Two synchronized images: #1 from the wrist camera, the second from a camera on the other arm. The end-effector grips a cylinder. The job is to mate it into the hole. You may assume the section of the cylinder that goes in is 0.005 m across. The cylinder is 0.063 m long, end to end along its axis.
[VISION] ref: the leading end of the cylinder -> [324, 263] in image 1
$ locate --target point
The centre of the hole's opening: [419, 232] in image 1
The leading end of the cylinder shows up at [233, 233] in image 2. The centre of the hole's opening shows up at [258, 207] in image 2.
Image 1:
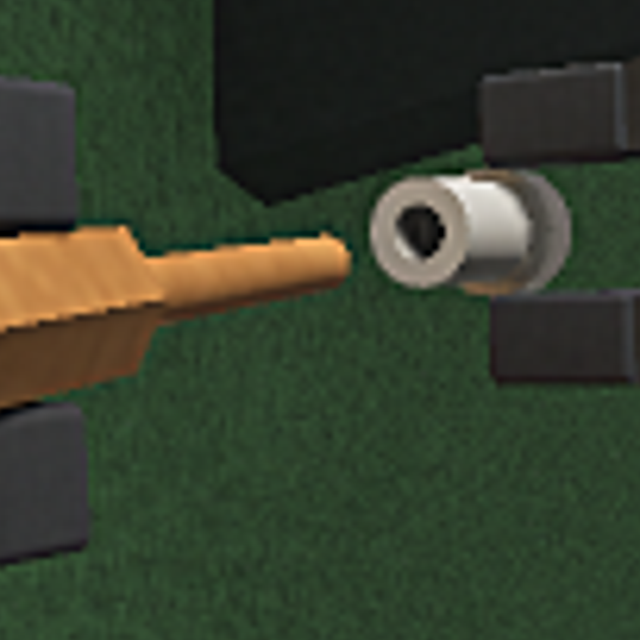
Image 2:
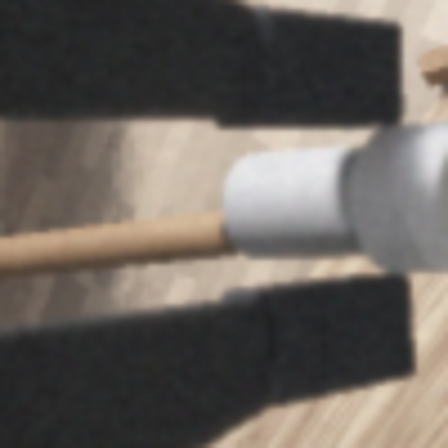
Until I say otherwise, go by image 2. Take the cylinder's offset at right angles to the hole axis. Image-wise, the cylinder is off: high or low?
Low
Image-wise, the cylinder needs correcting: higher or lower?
Higher
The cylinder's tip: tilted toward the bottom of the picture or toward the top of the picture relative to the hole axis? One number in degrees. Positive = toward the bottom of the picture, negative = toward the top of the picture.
-3
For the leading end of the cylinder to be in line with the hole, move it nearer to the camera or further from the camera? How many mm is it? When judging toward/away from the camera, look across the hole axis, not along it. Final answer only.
nearer, 5.6 mm
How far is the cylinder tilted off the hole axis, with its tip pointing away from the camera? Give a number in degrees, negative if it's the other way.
8
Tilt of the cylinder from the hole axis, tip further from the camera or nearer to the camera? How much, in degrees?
further, 8 degrees
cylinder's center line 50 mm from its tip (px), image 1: [34, 312]
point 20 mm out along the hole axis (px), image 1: [311, 232]
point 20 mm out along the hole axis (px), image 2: [122, 215]
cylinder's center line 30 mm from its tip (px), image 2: [32, 255]
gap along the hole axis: 8.5 mm
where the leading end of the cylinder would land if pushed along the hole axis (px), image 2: [294, 230]
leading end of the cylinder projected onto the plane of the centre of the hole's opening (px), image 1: [368, 262]
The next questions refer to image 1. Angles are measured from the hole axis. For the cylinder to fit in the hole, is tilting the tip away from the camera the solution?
No
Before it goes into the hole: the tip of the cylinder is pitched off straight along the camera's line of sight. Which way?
Away from the lens
